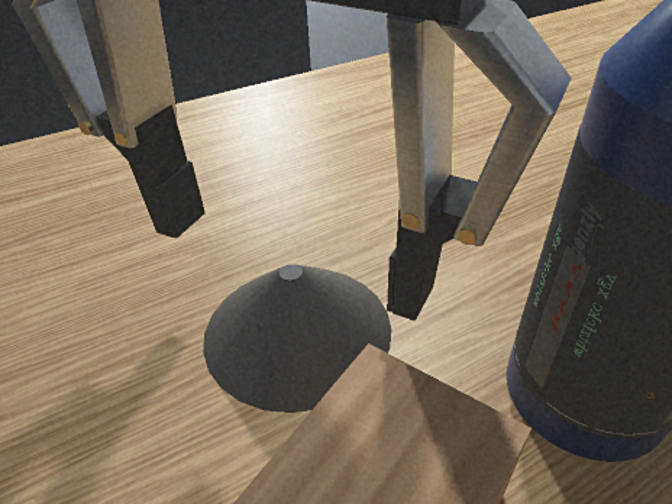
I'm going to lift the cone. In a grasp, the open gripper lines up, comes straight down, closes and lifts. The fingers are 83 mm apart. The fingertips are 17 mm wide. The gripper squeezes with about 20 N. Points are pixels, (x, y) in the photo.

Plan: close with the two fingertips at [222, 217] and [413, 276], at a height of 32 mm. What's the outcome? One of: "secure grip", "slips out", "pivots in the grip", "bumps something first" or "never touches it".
never touches it
